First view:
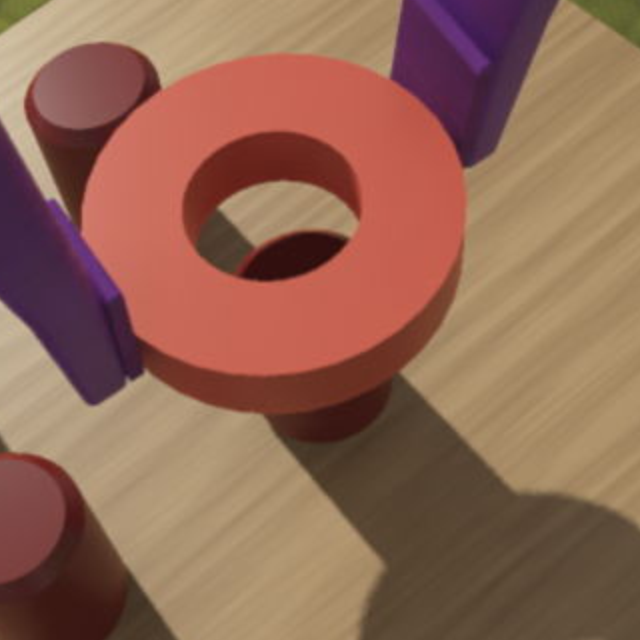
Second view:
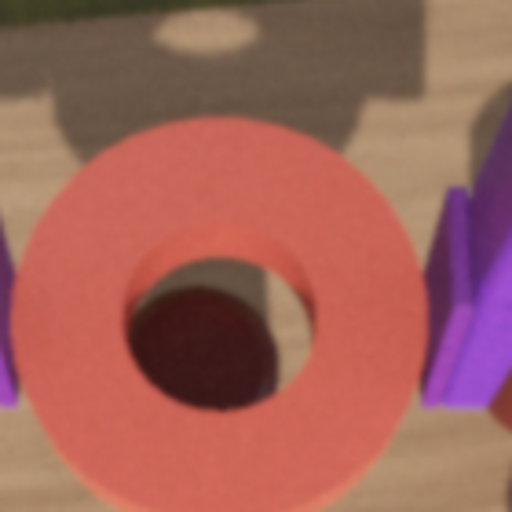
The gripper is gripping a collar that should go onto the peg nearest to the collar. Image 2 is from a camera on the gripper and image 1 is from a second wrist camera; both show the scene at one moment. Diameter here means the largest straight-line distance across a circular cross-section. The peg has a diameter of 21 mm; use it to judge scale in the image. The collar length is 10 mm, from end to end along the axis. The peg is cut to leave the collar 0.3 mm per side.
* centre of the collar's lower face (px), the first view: (279, 251)
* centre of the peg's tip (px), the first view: (304, 283)
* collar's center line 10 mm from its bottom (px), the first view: (271, 204)
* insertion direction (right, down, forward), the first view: [0.13, 0.45, 0.88]
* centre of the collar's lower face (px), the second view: (219, 343)
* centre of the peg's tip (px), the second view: (197, 363)
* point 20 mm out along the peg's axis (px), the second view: (194, 322)
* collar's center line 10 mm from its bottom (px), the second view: (219, 317)
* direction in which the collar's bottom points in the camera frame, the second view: [0.00, 0.12, 0.99]
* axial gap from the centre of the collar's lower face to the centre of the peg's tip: 9.8 mm
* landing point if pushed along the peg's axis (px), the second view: (219, 362)
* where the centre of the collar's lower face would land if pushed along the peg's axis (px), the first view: (288, 295)
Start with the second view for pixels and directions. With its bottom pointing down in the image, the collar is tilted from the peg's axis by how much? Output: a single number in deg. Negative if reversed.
3
